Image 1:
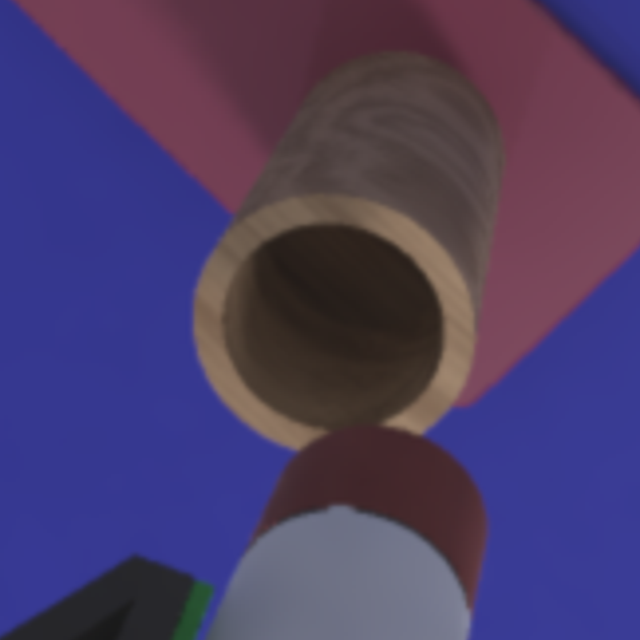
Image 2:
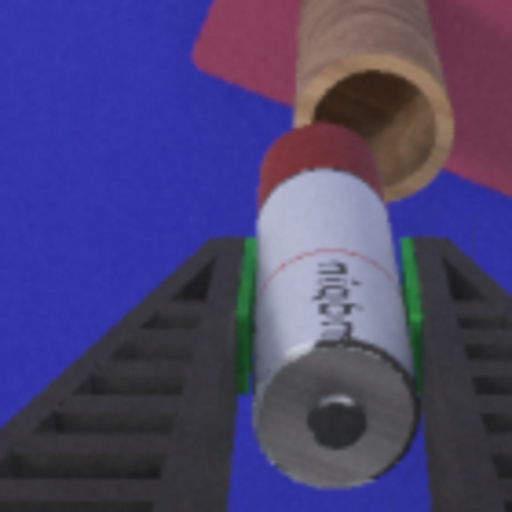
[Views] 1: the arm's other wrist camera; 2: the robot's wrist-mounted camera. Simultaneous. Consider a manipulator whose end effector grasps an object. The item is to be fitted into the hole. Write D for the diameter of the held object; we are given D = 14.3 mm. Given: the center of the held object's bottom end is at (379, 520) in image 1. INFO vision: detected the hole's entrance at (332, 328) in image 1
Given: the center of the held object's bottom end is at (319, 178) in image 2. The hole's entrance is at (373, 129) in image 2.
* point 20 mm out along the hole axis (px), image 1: (296, 425)
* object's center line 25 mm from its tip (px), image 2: (326, 277)
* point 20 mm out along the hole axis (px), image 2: (379, 192)
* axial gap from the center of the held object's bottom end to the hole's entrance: 23.0 mm
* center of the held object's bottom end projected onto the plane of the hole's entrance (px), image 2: (319, 108)
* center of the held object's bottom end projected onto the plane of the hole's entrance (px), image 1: (409, 397)
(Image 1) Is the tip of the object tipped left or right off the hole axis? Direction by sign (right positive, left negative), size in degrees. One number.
1.8
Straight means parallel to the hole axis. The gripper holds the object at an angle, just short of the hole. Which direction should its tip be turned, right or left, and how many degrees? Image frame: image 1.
Left, 1.8 degrees
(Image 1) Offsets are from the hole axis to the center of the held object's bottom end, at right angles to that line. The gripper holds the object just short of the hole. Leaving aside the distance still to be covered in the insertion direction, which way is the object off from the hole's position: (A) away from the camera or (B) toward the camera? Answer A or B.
A
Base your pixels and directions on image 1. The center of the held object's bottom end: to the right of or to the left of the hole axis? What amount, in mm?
7.0 mm right
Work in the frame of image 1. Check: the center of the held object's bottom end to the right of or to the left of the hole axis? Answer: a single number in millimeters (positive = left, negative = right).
-7.0
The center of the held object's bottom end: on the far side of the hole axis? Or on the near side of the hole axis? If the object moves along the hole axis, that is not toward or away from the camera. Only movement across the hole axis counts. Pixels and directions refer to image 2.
near side
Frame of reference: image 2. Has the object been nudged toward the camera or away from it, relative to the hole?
Toward it
